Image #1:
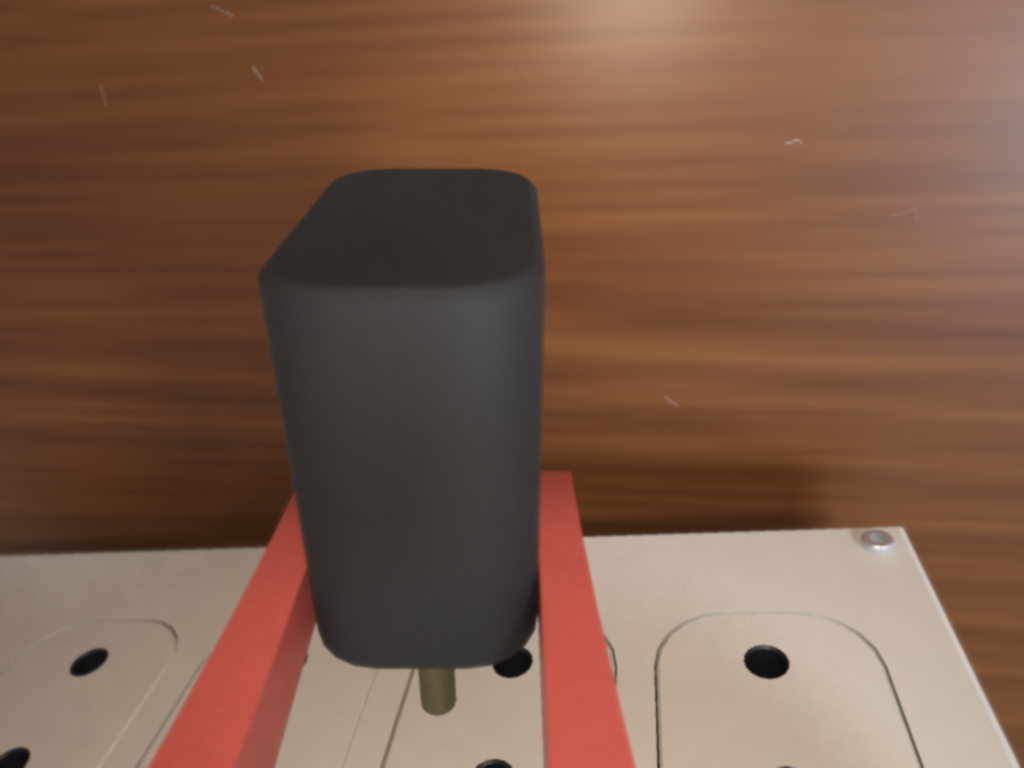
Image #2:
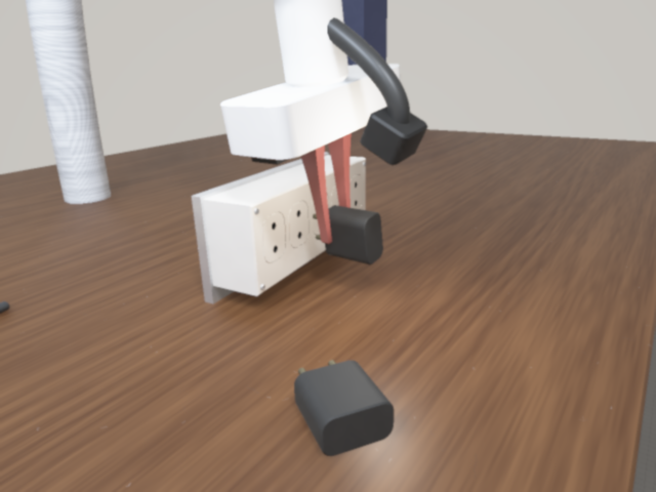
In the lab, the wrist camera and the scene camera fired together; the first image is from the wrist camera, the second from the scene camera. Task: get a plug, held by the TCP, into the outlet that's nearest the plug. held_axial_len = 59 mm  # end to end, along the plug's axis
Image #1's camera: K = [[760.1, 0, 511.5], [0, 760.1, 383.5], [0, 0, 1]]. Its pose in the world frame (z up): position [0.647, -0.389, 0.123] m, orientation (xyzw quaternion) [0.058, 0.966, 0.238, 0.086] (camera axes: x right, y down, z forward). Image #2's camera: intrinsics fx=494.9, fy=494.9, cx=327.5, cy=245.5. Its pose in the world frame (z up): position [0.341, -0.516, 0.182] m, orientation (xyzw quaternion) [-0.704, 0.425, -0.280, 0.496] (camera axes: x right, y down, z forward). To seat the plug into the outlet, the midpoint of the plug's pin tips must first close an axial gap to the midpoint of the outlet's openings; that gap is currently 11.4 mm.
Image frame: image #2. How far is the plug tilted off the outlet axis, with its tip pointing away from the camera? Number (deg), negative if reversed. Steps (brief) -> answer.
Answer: If it were straight, the plug would be seen about 61° from end-on
It's seen about 52° from end-on
Its tail end leans 61 - 52 = 9° nearer to the camera, so its tip points further from the camera
=> 9

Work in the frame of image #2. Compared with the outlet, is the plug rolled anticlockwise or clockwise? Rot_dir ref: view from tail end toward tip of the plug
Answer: anticlockwise

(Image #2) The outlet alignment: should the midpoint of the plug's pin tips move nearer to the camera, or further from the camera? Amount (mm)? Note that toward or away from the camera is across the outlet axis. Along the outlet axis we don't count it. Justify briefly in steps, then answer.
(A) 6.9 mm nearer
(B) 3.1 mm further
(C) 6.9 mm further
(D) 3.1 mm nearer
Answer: Image #2: tip at (315, 226), outlet at (299, 224)
Image #1: tip at (444, 643), outlet at (503, 716)
Let g be the gap along the axis, d the offset away from image #2's camera, and s the offset downward in image #2
s ≈ -0.2 mm
In image #2 it looks 13.4 mm out along the axis: 0.86 g + 0.52 d = 13.4
In image #1 it looks -5.4 mm across the axis (right is positive): -0.76 d + 0.65 s = -5.4
Solving: g = 11.4 mm, d = 6.9 mm
=> A

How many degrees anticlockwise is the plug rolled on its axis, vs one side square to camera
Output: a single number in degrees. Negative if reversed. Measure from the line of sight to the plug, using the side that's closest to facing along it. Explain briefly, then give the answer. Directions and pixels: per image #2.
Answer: Across its tip, its midline runs from (313, 213) to (316, 239)
Square to the camera, that would run from (317, 213) to (312, 240)
So it's rolled about 31° anticlockwise
=> 31

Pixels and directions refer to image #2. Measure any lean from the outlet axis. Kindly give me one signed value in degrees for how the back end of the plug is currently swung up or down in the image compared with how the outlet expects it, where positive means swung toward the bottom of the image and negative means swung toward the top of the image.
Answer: +3°

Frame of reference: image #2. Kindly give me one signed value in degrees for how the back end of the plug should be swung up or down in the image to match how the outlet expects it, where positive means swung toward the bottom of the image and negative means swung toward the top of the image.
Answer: -3°
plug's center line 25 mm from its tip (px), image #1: (435, 493)
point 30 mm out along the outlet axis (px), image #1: (463, 544)
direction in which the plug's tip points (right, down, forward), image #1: [0.00, 0.87, 0.49]
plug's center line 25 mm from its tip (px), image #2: (339, 231)
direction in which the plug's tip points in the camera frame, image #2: [-0.79, -0.18, 0.59]
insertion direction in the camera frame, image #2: [-0.88, -0.15, 0.46]
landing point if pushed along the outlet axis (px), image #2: (303, 224)
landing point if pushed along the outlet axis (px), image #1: (460, 701)

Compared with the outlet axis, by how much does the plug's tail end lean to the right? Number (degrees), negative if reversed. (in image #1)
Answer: 8

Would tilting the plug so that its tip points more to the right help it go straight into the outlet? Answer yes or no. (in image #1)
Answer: yes
